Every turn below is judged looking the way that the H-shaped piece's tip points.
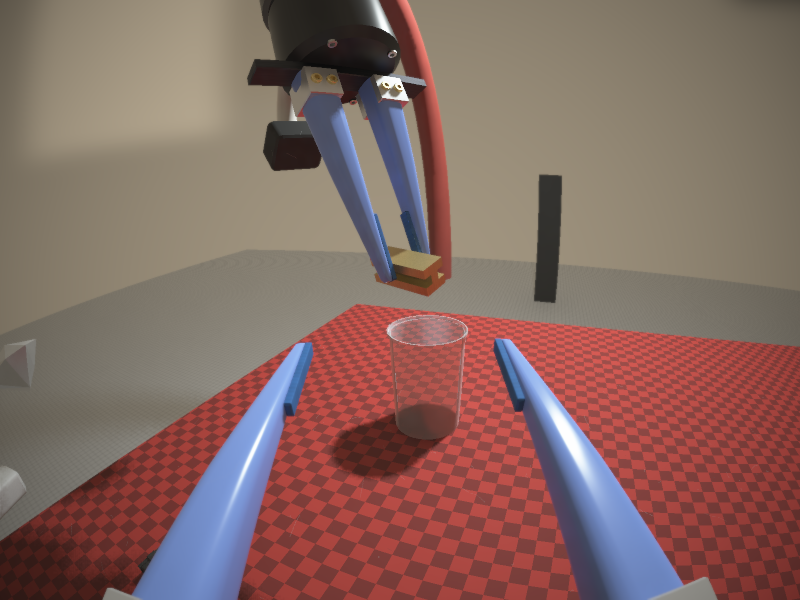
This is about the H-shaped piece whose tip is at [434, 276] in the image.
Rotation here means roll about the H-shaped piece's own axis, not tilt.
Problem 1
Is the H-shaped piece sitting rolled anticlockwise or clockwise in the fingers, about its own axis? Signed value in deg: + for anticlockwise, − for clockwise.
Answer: -18.0

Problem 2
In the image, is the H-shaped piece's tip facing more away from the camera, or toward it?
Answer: toward

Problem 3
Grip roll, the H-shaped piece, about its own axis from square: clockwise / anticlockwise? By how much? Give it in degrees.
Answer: 18.0° clockwise
